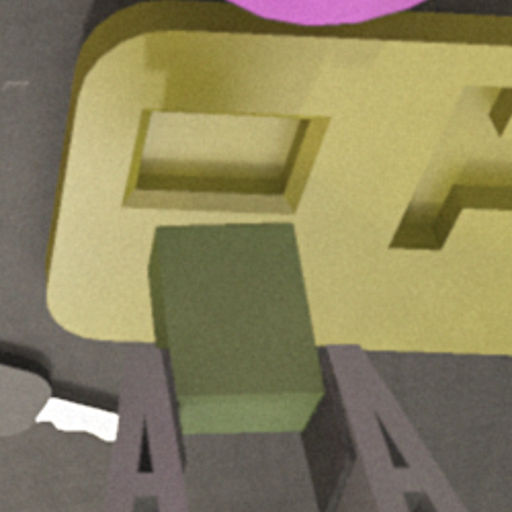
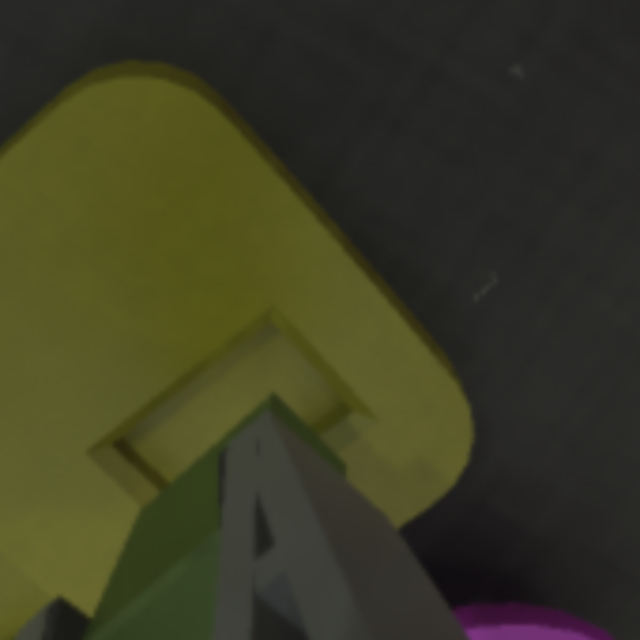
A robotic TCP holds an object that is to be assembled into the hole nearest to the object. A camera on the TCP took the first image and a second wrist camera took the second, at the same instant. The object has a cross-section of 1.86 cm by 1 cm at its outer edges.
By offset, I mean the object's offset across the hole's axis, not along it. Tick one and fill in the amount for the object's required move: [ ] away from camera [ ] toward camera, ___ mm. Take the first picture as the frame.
Toward camera, 0.8 mm
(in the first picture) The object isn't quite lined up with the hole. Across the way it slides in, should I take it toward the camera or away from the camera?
toward
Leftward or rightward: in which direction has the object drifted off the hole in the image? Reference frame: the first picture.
Leftward
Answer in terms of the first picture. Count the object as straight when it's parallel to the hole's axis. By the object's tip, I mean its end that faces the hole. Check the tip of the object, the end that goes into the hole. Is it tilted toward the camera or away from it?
Toward the camera
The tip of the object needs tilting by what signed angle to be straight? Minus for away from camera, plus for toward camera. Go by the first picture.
-11°
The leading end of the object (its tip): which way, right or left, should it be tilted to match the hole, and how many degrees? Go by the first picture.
Left, 3°
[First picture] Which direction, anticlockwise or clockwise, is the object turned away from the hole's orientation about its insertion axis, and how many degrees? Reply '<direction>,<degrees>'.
anticlockwise,5
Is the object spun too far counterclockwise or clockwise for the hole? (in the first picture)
Counterclockwise
